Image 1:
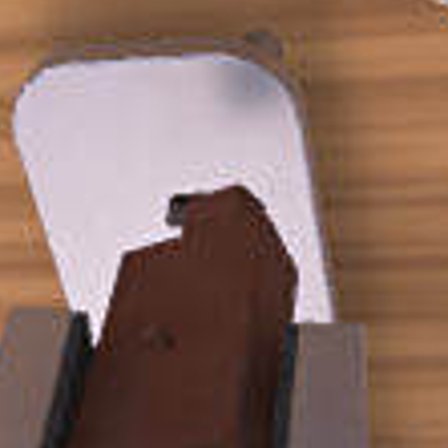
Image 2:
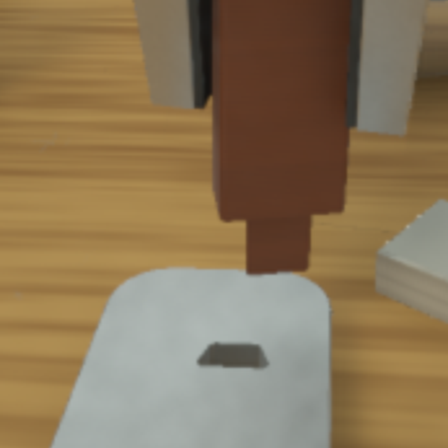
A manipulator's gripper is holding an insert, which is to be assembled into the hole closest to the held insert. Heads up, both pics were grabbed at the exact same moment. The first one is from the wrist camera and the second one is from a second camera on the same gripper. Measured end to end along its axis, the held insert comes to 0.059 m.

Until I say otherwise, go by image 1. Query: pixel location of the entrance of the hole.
(203, 209)
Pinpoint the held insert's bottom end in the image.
(222, 203)
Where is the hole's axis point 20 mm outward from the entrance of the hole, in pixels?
(171, 311)
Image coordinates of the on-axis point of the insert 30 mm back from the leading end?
(186, 385)
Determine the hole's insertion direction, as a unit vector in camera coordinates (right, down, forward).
[0.11, -0.64, 0.76]
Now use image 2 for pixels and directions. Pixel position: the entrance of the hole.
(233, 355)
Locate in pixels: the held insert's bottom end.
(275, 265)
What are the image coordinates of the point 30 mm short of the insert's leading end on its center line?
(281, 79)
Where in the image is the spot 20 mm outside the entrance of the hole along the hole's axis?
(228, 236)
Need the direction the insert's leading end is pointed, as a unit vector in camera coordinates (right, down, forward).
[-0.01, 0.91, 0.42]
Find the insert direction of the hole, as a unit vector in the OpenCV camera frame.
[0.03, 0.92, 0.39]
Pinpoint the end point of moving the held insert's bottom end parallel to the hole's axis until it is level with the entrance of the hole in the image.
(276, 322)
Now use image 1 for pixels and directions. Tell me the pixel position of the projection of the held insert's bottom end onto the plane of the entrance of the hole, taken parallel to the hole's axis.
(236, 154)
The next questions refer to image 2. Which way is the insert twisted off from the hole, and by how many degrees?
Counterclockwise, 15°
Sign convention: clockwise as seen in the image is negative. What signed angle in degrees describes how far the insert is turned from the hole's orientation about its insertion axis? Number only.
15
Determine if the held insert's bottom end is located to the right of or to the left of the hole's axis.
right
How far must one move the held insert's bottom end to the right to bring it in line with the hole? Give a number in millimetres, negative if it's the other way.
-6.5
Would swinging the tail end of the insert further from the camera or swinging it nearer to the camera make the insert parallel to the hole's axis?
further
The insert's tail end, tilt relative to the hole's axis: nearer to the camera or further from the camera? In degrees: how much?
nearer, 2°
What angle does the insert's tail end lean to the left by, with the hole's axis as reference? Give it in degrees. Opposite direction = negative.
-3
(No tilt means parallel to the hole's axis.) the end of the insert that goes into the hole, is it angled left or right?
left
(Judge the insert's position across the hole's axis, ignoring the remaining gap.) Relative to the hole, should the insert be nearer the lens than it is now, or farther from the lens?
Nearer
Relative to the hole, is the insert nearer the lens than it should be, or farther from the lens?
Farther
